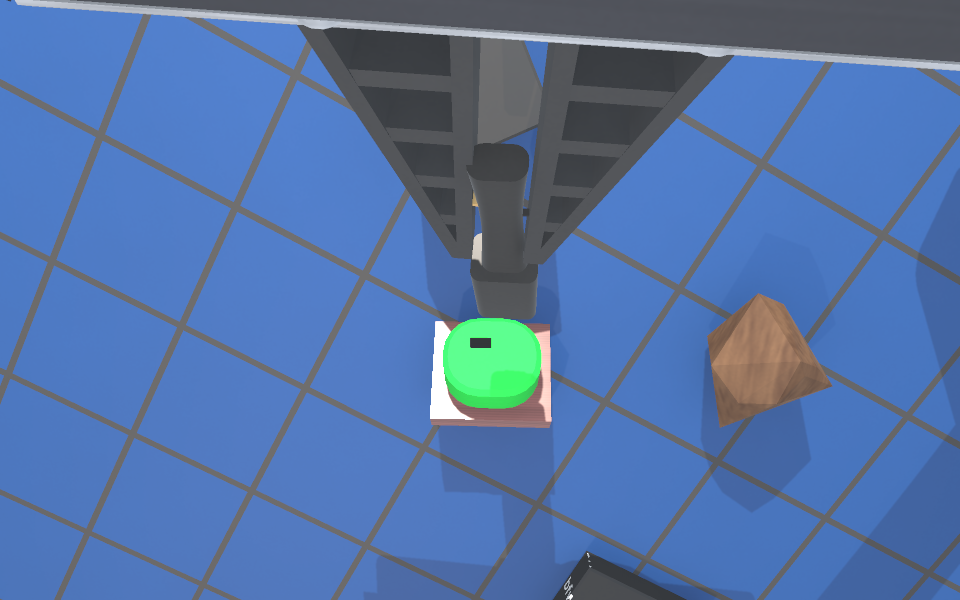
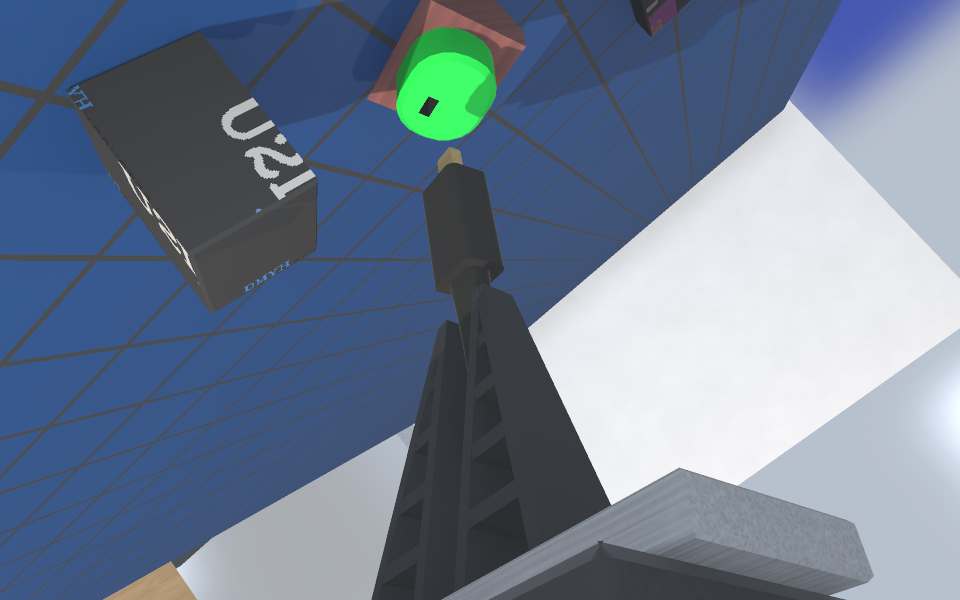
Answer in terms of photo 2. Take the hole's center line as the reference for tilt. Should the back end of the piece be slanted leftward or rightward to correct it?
It should be slanted leftward.
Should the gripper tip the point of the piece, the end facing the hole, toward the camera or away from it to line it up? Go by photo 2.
Away from it
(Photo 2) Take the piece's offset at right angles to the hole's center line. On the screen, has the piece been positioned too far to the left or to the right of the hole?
It has been positioned too far to the right.
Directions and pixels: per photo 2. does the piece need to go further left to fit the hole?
yes
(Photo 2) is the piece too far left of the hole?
no
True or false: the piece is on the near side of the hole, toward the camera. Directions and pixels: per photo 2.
True
